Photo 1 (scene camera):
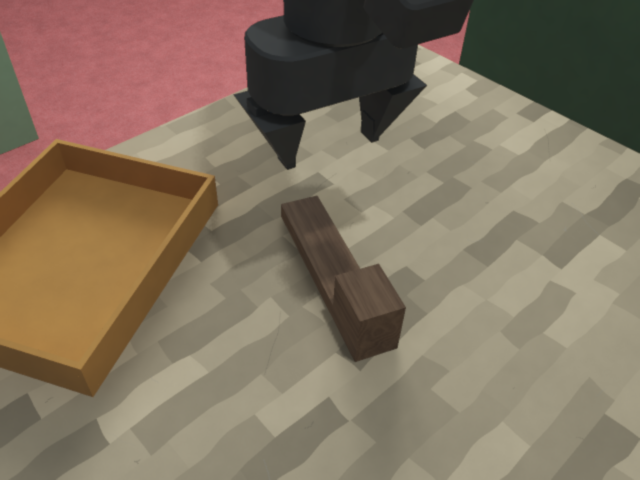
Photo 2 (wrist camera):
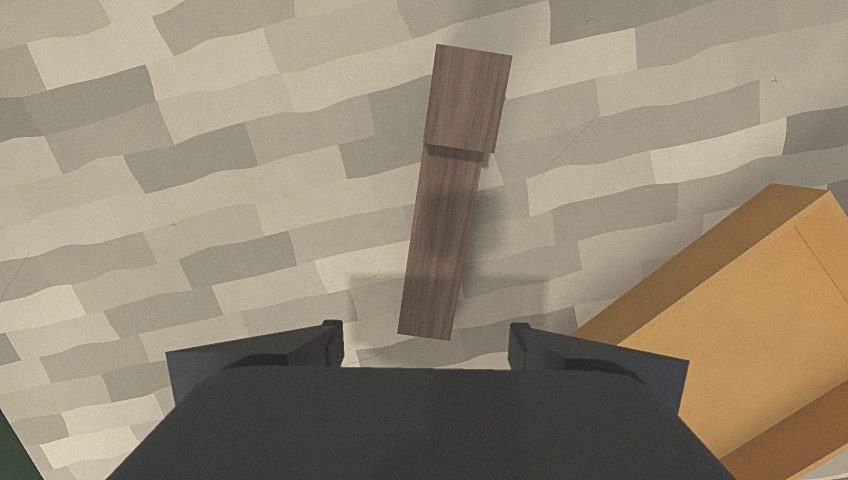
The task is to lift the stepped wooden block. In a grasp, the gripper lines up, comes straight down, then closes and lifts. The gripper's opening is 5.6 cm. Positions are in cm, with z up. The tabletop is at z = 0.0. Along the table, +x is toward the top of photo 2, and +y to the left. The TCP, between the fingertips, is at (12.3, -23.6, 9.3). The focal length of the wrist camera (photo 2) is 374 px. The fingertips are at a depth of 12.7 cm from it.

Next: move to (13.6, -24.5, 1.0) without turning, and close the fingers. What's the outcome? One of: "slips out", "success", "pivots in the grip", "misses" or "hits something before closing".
success
